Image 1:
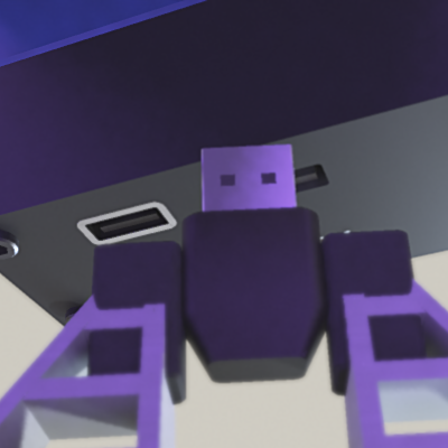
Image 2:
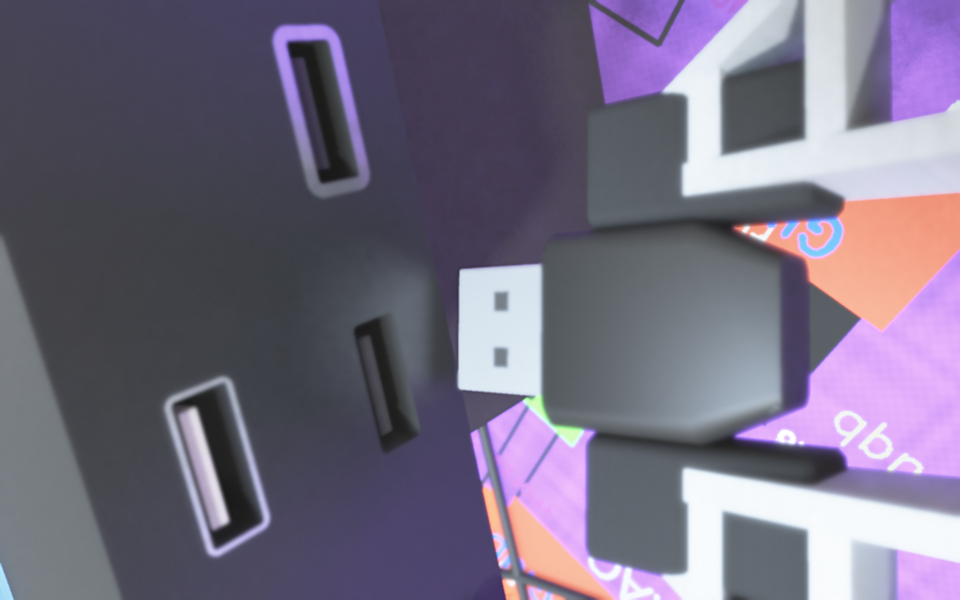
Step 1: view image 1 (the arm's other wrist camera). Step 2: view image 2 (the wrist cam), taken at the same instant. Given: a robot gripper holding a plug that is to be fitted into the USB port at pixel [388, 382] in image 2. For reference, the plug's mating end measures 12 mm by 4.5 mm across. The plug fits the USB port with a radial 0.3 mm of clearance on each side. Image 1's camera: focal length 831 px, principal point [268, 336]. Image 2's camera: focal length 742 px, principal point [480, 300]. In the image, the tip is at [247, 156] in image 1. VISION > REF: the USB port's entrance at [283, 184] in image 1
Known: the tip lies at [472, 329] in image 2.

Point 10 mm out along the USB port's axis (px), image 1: [288, 241]
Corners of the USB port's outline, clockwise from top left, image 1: [237, 184], [320, 163], [330, 184], [249, 204]
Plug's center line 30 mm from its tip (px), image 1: [257, 355]
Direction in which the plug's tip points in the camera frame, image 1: [-0.05, -0.88, 0.47]
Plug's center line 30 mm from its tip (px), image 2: [767, 331]
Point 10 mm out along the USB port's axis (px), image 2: [465, 389]
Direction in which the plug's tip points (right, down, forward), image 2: [-0.75, 0.02, 0.67]
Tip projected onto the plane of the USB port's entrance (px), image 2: [456, 328]
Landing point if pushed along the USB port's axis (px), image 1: [246, 143]
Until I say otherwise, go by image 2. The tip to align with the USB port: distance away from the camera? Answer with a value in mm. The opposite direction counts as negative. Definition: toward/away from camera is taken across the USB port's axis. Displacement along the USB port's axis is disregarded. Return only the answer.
-9.0
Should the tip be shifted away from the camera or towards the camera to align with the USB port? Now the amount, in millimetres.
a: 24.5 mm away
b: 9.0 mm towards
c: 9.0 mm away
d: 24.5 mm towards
b
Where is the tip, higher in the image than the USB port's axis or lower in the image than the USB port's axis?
Higher
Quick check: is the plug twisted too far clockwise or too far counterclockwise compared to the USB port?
clockwise
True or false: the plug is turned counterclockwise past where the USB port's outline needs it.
False
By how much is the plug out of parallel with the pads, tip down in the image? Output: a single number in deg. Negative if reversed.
0
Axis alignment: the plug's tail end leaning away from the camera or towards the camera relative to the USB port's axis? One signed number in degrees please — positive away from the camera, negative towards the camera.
0
